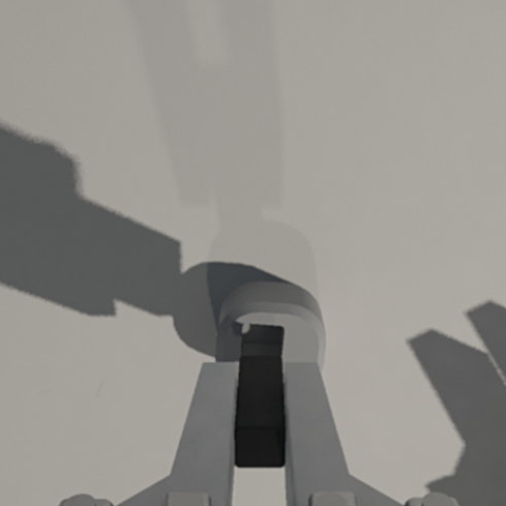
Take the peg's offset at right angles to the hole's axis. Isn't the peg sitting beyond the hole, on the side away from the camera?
Yes

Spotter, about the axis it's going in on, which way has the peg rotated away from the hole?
Counterclockwise

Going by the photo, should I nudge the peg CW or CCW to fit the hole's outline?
Nudge it 4° CW.

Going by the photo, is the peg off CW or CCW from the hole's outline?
It's off 4° CCW.

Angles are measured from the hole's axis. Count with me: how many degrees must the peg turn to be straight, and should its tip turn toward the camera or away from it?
2 degrees, away from the camera.
